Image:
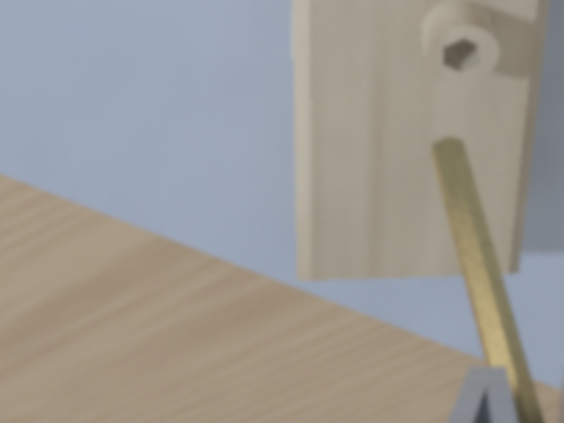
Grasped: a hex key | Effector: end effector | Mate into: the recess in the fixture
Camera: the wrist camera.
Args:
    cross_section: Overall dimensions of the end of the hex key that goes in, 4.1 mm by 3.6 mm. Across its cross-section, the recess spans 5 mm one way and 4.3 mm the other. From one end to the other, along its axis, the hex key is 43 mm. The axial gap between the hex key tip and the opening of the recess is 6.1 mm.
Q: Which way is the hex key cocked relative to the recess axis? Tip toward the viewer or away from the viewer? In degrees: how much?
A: toward, 16 degrees

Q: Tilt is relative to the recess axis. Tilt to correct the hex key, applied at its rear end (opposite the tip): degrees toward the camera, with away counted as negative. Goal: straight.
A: 16°

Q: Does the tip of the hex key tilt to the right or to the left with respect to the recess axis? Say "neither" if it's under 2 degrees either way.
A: left

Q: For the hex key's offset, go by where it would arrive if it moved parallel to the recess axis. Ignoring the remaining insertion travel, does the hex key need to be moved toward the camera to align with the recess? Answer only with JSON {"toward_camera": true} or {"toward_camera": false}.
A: {"toward_camera": true}
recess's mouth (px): (462, 55)
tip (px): (446, 144)
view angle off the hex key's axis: 59 degrees
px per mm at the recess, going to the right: 8.8
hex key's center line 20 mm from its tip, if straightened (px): (472, 285)
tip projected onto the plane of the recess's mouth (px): (439, 109)
